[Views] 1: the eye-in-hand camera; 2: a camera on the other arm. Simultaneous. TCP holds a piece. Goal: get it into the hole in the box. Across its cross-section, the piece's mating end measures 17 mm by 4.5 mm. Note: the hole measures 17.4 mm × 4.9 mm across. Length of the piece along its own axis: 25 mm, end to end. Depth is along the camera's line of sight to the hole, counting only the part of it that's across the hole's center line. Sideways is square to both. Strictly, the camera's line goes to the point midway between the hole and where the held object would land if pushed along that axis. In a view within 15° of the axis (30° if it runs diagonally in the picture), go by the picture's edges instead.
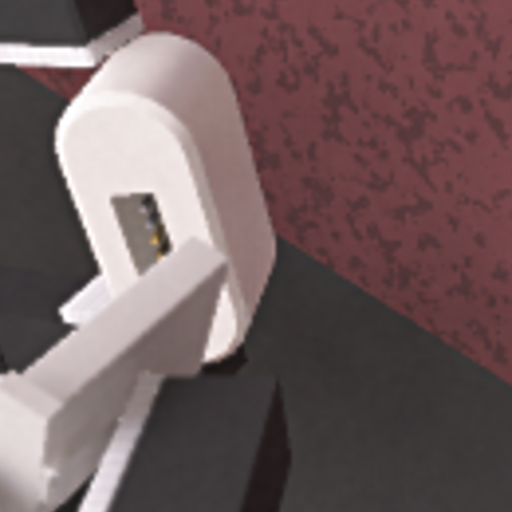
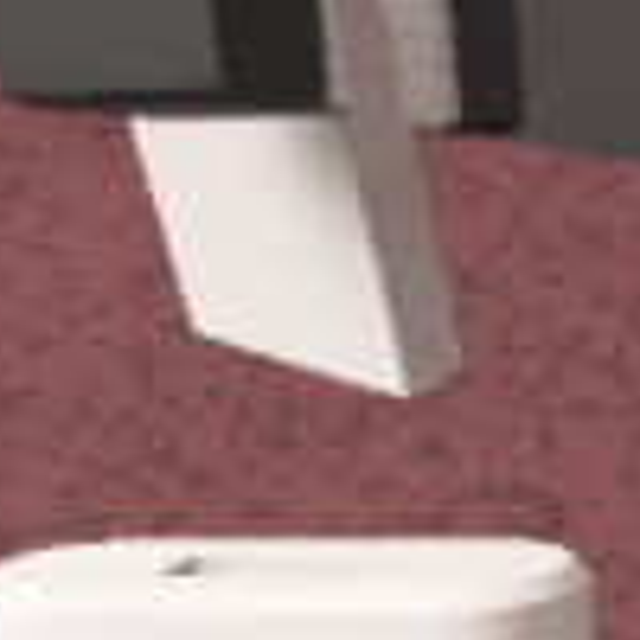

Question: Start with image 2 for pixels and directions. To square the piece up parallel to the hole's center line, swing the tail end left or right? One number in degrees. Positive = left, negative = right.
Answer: -8
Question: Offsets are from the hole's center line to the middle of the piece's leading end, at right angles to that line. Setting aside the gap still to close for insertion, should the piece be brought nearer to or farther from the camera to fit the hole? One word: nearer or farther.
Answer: nearer
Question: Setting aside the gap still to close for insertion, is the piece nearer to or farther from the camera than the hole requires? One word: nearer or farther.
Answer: farther
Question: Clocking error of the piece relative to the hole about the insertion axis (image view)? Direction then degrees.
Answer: CW 30 deg
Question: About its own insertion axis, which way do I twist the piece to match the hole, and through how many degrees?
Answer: Counterclockwise, through 30 degrees.
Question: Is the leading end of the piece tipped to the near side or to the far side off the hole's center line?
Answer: far side
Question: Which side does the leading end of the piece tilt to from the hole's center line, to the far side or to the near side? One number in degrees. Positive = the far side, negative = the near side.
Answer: 20
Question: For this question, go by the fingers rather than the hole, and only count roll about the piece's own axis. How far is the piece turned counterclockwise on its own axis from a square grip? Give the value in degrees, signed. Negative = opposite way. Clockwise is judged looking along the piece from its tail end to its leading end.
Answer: -23
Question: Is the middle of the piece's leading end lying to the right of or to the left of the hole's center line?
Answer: right
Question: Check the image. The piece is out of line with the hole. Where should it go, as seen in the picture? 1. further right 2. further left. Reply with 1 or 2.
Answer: 2
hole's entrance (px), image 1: (155, 265)
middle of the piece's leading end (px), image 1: (197, 304)
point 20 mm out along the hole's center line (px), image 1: (93, 380)
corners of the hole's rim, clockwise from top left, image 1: (108, 195), (153, 192), (200, 329), (158, 332)
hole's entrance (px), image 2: (328, 566)
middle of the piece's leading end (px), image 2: (328, 352)
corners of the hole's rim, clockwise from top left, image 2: (151, 576), (188, 556), (497, 556), (474, 576)
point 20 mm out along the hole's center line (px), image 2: (287, 190)
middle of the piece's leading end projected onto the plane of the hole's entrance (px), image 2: (347, 535)
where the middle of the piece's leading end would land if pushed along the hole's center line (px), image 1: (224, 246)
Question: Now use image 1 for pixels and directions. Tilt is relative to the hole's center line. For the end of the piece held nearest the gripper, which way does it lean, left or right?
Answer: left
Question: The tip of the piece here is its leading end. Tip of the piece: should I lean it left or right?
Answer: Left.
